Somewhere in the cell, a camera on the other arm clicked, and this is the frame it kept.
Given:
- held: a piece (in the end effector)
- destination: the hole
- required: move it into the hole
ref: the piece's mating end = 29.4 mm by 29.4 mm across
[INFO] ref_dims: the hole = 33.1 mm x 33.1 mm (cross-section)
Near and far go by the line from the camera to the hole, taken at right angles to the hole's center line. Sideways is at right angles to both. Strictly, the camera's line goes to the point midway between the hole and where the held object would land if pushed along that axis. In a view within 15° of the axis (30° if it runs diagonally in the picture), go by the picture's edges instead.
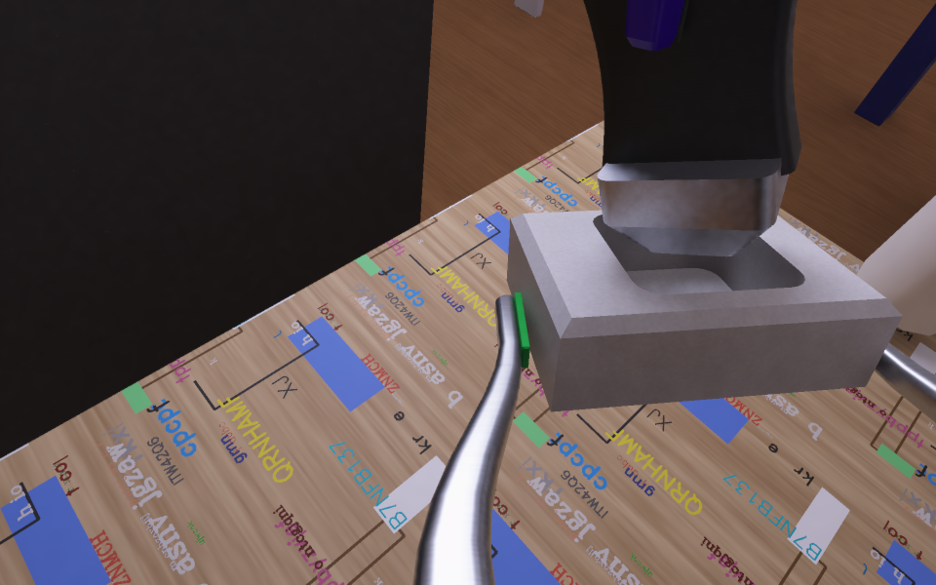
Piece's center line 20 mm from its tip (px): (695, 137)
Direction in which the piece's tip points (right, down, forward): [0.24, 0.82, 0.52]

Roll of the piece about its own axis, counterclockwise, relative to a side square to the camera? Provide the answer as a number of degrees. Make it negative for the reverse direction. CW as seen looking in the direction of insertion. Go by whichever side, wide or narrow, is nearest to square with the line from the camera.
-13
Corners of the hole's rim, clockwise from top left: (587, 214), (726, 208), (817, 285), (642, 296)
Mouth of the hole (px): (690, 246)
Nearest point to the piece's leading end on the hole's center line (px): (693, 234)

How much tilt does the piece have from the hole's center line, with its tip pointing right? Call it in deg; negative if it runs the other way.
+14

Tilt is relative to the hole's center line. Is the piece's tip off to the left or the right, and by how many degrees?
The right, 14°
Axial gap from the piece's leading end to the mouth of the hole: 2.8 mm
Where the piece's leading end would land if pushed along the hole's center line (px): (696, 245)
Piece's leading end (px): (699, 233)
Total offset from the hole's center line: 1.4 mm
